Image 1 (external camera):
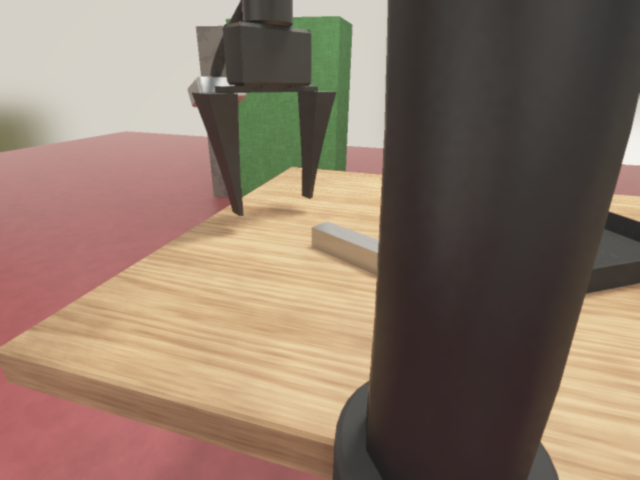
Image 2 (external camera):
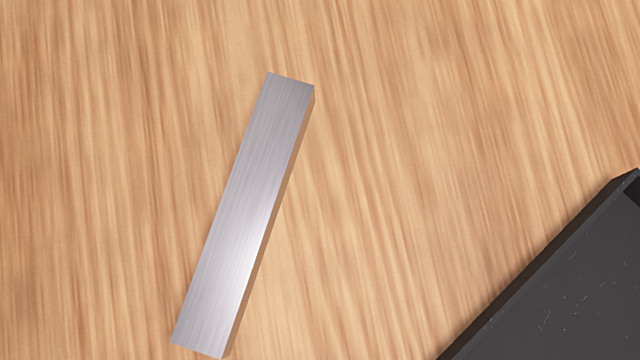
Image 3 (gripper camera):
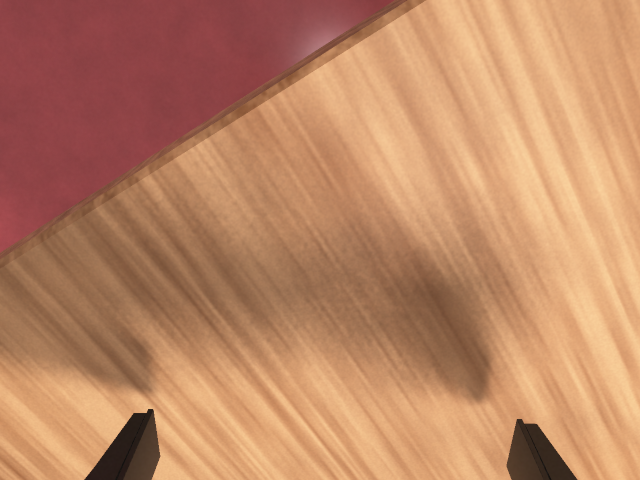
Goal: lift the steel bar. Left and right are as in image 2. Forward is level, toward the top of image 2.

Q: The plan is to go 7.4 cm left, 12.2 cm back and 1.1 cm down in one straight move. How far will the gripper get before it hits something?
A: All the way
